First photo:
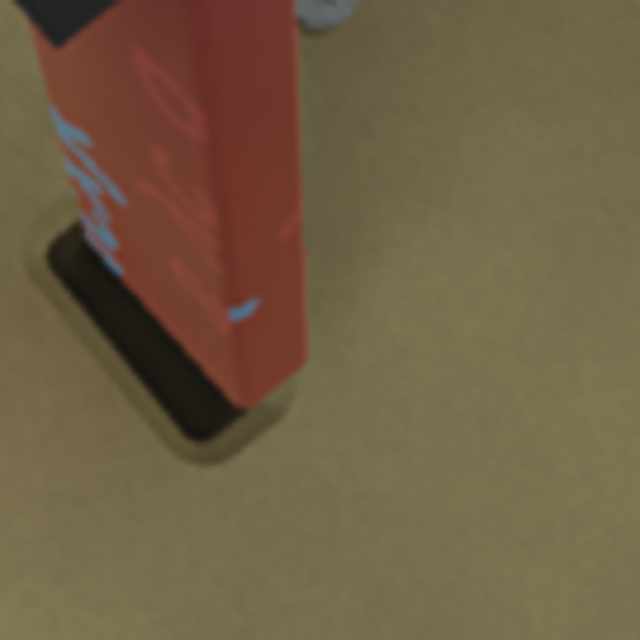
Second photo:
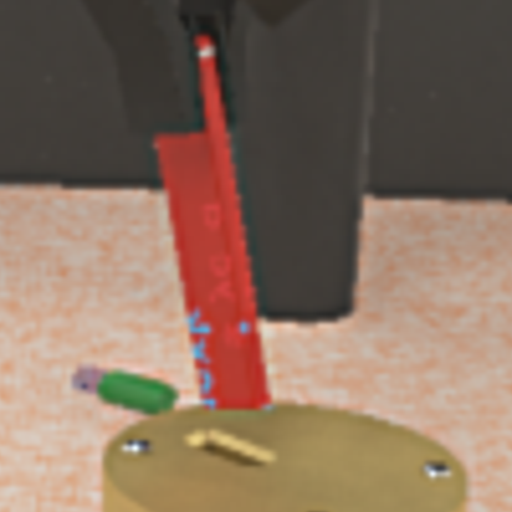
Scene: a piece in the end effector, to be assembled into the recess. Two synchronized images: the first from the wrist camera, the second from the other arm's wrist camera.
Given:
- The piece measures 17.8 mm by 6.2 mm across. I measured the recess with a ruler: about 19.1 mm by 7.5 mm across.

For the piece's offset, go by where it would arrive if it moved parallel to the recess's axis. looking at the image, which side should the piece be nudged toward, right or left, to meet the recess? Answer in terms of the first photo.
left
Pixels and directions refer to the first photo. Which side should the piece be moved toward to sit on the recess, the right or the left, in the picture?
left
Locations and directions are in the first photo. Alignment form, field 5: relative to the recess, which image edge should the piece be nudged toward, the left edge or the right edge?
Left edge
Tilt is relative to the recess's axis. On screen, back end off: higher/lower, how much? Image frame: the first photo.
Higher, 11°
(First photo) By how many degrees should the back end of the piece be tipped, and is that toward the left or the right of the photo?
11°, toward the right.
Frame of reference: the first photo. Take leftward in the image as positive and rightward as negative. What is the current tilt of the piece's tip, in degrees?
-11°
